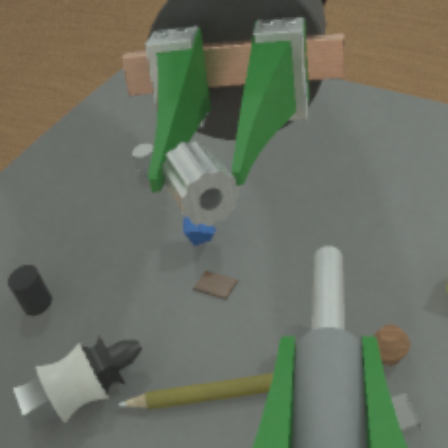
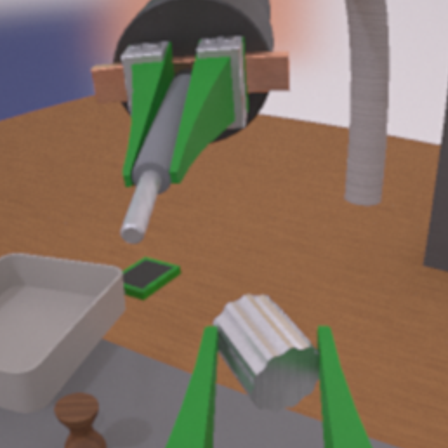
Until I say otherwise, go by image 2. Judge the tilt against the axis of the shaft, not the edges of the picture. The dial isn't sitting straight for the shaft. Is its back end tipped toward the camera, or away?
Toward

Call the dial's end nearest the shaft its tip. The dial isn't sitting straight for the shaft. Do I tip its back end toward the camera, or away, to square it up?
Away

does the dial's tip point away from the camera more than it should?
yes

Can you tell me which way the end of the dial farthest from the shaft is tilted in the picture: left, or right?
Right

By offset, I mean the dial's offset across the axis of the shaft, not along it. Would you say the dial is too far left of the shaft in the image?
No

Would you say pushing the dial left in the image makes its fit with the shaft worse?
No
